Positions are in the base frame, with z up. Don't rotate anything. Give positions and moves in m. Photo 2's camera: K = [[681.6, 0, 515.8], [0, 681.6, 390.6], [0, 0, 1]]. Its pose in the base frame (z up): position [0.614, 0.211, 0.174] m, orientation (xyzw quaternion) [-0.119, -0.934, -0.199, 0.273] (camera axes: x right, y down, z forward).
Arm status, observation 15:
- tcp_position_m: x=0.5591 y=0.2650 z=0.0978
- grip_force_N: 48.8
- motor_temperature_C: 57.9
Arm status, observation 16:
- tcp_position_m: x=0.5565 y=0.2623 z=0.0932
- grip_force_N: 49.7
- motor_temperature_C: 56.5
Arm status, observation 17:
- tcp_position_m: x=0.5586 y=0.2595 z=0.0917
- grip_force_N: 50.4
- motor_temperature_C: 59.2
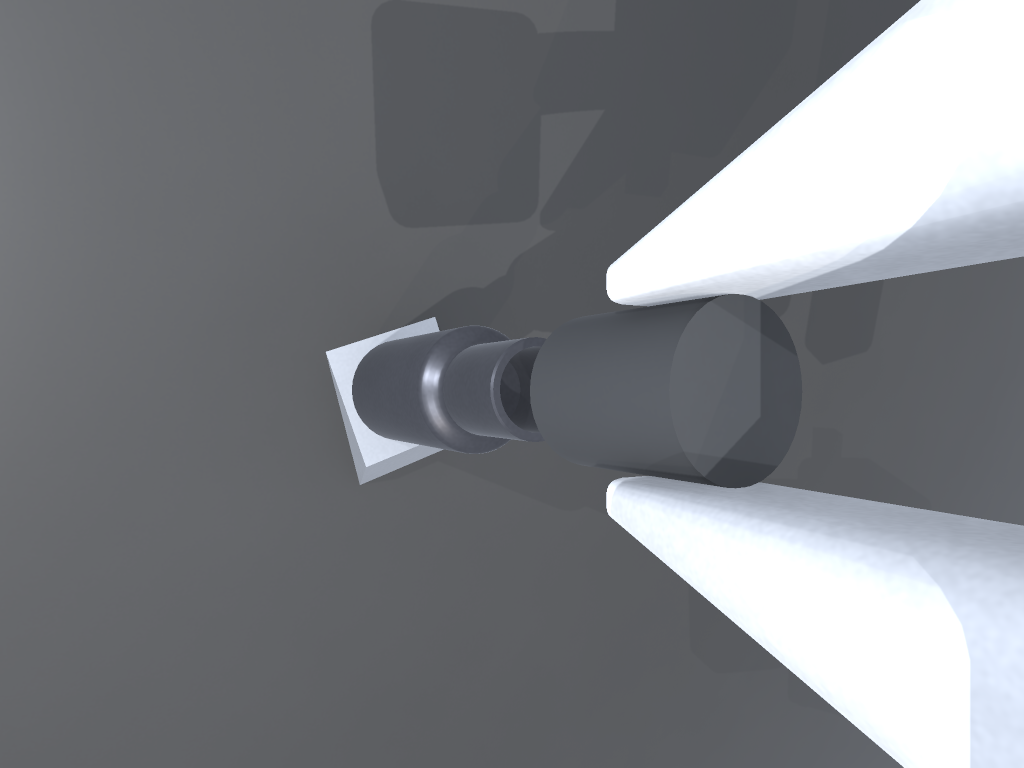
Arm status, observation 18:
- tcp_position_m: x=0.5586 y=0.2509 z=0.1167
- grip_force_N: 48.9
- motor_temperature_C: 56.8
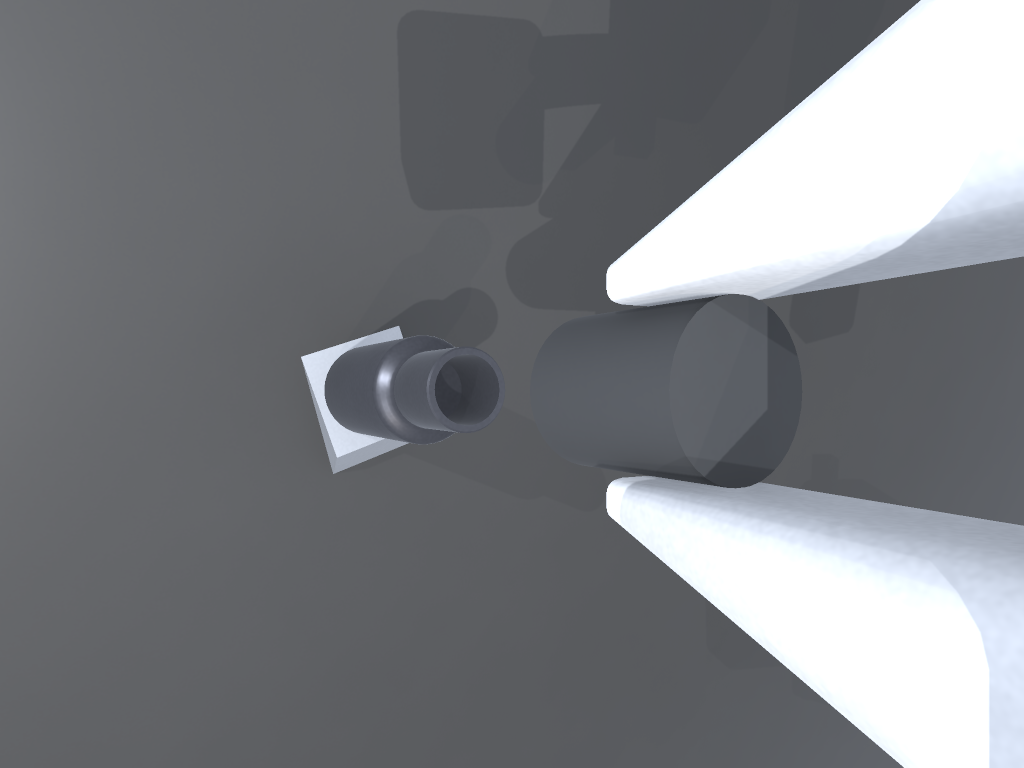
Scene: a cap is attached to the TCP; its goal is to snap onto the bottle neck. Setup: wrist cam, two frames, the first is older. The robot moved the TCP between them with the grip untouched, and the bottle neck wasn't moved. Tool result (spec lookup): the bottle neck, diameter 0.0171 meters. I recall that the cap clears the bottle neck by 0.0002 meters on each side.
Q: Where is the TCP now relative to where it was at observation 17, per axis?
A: x=0.0000 y=-0.0086 z=0.0250
